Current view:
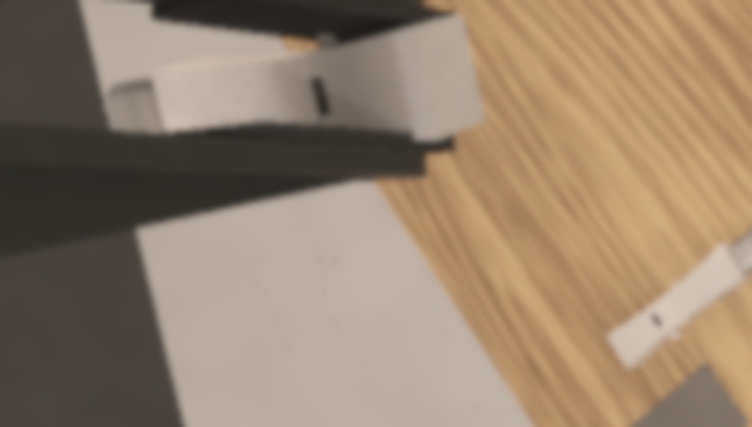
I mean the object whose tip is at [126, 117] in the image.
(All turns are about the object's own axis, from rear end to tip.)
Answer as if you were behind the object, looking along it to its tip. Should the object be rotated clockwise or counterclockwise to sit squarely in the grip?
Clockwise
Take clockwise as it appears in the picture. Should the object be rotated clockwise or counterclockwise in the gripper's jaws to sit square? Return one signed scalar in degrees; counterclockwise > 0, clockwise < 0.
-17
